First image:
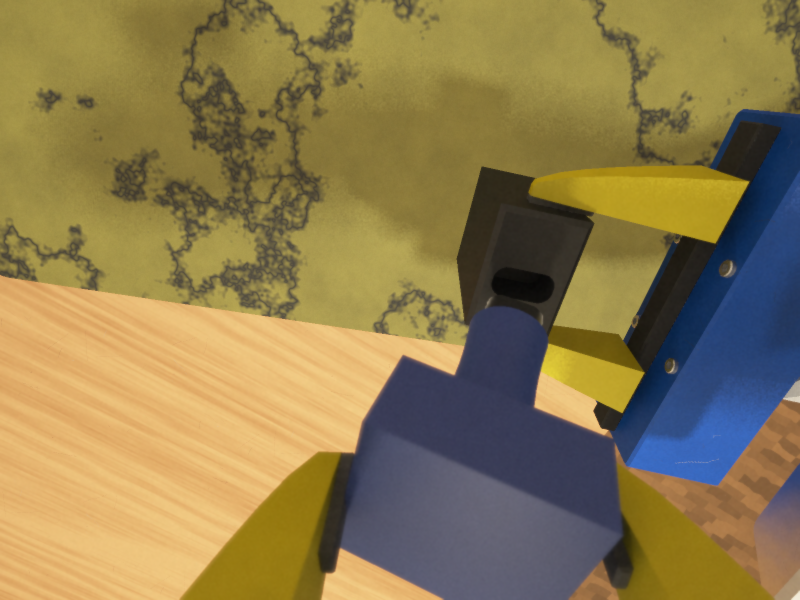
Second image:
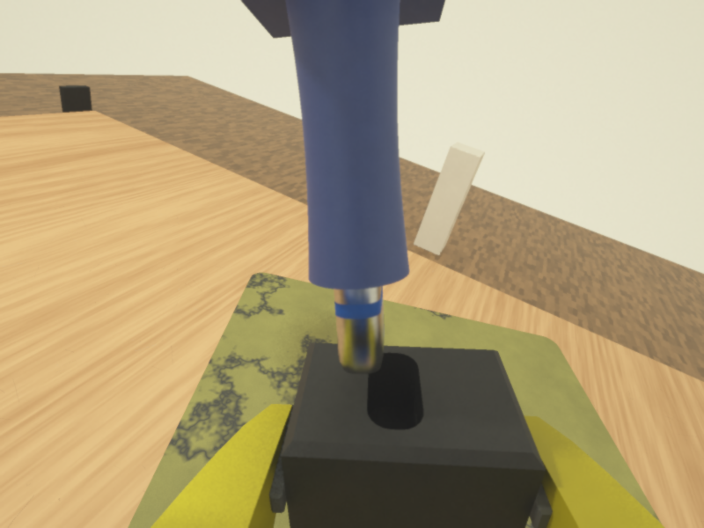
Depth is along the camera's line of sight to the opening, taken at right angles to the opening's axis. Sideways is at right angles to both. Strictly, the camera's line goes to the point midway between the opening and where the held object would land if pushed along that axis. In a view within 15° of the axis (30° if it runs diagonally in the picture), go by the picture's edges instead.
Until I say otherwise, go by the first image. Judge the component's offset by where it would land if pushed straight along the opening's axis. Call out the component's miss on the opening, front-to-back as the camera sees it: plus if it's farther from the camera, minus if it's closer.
+3.7 mm
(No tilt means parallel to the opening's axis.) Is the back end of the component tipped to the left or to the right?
left
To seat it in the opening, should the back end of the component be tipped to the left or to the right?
right
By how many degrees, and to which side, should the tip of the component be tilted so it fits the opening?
15° to the left
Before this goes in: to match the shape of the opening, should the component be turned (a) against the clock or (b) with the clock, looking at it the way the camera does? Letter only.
a
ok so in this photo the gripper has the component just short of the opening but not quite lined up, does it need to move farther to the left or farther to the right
farther to the right
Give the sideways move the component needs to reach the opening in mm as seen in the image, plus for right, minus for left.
+4.7 mm
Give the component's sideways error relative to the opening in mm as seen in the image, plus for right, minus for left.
-4.7 mm
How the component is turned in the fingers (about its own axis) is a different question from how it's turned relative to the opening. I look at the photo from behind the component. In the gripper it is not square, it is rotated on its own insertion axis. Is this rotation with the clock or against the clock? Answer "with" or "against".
with
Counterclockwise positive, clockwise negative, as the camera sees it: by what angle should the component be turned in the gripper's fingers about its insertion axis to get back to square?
14°
